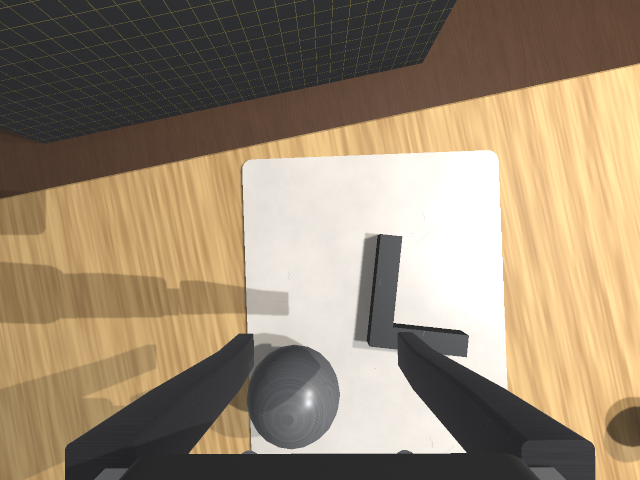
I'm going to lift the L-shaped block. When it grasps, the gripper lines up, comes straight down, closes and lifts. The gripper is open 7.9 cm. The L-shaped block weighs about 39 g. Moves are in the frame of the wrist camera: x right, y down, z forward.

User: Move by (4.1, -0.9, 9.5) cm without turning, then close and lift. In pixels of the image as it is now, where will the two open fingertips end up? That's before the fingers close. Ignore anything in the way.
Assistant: (325, 300) and (417, 299)

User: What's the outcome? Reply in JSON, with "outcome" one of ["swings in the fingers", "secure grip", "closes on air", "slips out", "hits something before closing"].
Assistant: {"outcome": "secure grip"}
